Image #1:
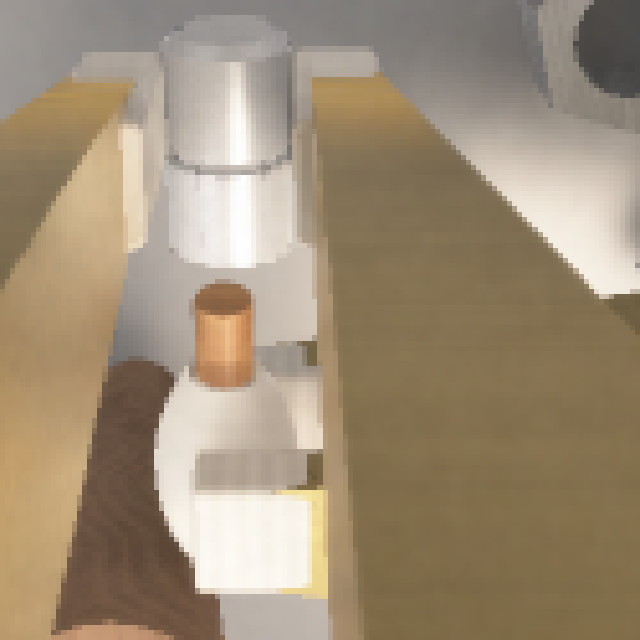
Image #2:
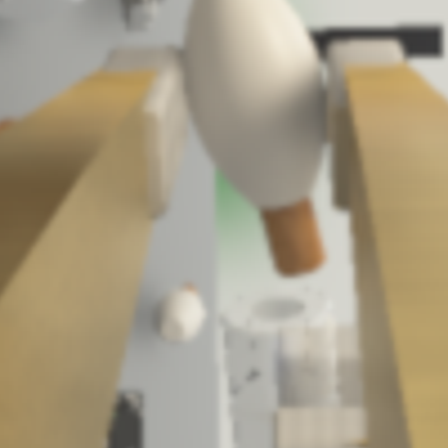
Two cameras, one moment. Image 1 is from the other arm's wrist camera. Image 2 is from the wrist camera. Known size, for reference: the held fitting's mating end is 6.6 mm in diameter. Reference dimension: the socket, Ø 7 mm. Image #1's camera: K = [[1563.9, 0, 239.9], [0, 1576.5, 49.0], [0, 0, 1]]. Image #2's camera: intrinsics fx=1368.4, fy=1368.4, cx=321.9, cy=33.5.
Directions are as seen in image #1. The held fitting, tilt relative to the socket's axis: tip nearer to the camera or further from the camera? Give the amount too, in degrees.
9 degrees nearer

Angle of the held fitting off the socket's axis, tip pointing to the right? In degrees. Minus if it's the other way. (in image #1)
0

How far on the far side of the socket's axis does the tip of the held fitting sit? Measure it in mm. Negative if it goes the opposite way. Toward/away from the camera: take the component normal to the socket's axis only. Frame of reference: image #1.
-3.4

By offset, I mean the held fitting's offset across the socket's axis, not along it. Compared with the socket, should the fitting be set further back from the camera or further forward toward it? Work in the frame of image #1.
Further back

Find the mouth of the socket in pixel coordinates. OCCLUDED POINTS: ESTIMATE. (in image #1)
(232, 243)

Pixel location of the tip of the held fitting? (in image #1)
(223, 298)

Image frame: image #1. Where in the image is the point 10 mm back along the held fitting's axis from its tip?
(224, 373)

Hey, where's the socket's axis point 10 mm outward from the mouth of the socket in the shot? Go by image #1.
(234, 326)

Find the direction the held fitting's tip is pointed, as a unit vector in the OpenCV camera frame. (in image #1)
[-0.02, -0.89, -0.45]

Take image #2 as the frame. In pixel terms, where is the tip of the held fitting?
(301, 266)

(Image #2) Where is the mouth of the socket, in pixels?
(276, 308)

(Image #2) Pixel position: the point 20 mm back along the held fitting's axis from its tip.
(261, 113)

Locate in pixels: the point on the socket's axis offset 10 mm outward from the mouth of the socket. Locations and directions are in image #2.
(269, 232)

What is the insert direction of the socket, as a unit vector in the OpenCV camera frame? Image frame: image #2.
[0.07, 0.97, 0.22]

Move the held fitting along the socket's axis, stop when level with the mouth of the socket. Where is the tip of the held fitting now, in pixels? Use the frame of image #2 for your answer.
(304, 303)

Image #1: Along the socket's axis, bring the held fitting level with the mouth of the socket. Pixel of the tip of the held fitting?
(221, 256)
